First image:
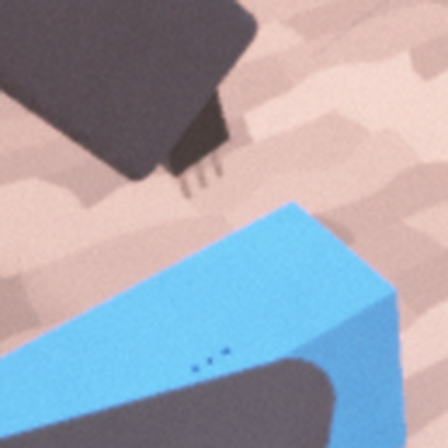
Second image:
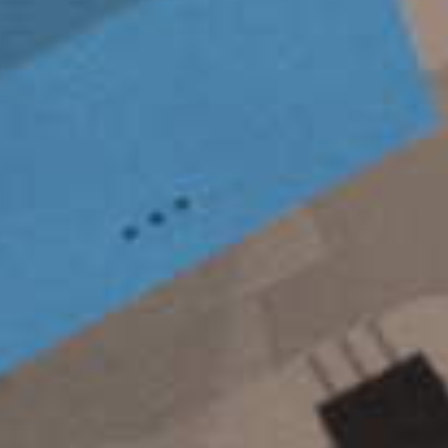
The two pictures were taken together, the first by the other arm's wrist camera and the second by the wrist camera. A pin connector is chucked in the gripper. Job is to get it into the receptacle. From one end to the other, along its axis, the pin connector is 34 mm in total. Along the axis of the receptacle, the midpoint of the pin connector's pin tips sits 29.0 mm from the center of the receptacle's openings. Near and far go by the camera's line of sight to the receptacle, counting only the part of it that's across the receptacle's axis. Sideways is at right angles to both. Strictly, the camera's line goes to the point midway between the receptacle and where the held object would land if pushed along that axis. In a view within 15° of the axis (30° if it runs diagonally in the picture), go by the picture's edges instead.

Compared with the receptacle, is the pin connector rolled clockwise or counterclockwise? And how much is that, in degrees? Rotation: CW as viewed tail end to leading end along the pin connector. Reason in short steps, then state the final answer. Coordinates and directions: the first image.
Across its leading end, its midline runs from [185, 199] to [222, 173]
Matched to the receptacle, that would run from [185, 198] to [222, 173]
So it's rolled about 2° counterclockwise
So: 2 deg counterclockwise
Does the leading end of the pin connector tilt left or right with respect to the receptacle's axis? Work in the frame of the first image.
Right
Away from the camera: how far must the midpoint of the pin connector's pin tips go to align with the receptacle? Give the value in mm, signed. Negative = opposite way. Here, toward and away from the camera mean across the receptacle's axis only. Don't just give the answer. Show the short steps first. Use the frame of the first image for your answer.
The first image: leading end at [203, 186], receptacle at [210, 360]
The second image: leading end at [341, 341], receptacle at [156, 220]
Let g be the gap along the axis, d the offset away from the first image's camera, and s the offset to the right in the first image
s ≈ 2.9 mm
In the first image it looks 21.5 mm out along the axis: 0.7 g + 0.71 d - 0.01 s = 21.5
In the second image it looks 16.3 mm out along the axis: 0.53 g - 0.57 d + 0.63 s = 16.3
Solving: g = 29.1 mm, d = 1.7 mm
So: -1.7
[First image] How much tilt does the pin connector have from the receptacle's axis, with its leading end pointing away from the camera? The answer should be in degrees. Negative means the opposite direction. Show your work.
If it were straight, the pin connector would be seen about 50° from end-on
It's seen about 40° from end-on
Its tail end leans 50 - 40 = 10° closer to the camera, so its leading end points farther from the camera
So: +10
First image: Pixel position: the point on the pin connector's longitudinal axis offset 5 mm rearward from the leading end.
[196, 160]
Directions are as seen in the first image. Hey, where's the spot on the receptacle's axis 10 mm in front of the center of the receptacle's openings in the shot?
[201, 307]
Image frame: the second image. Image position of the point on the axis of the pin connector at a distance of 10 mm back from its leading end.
[391, 422]
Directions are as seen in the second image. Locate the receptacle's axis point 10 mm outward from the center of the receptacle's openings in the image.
[202, 265]
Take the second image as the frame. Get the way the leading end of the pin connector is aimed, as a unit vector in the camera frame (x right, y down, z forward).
[-0.42, -0.37, 0.83]
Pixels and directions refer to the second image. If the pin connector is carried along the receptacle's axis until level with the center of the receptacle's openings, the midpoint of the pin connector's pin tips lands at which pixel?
[189, 201]
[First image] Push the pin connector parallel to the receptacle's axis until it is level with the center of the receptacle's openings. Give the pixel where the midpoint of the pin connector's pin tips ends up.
[230, 348]
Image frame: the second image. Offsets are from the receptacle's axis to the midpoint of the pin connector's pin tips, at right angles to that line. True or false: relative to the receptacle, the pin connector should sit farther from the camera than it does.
False
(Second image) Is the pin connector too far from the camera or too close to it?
Too far from the camera, by 1.2 mm.
